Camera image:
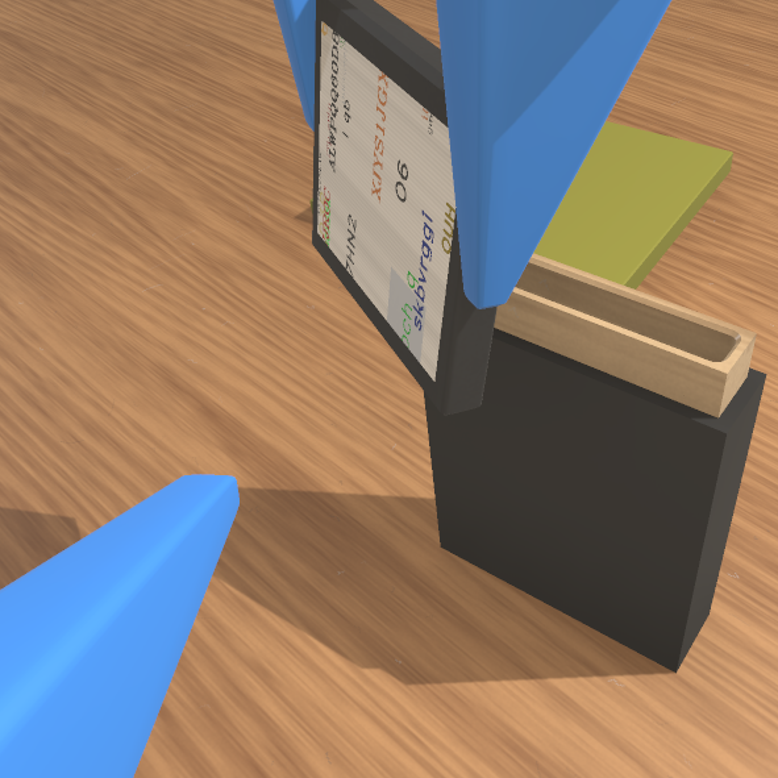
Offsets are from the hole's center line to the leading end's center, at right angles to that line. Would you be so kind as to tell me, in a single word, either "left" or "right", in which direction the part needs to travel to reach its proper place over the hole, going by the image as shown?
right
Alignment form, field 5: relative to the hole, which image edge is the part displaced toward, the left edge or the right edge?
Left edge
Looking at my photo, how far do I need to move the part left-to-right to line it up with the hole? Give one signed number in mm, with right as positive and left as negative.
+34.8 mm
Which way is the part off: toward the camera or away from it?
Toward the camera, 7.1 mm.
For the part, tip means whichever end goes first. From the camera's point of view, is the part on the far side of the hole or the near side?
The near side
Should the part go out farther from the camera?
Yes
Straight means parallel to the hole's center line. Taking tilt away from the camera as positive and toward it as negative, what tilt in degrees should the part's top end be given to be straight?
-5°
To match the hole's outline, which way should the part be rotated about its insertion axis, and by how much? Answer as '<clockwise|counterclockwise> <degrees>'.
counterclockwise 26
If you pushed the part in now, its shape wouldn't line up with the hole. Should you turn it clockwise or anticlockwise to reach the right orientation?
Turn it anticlockwise.
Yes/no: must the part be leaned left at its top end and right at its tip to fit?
yes
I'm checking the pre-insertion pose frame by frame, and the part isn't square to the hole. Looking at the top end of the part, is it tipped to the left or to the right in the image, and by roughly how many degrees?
To the right, about 9°
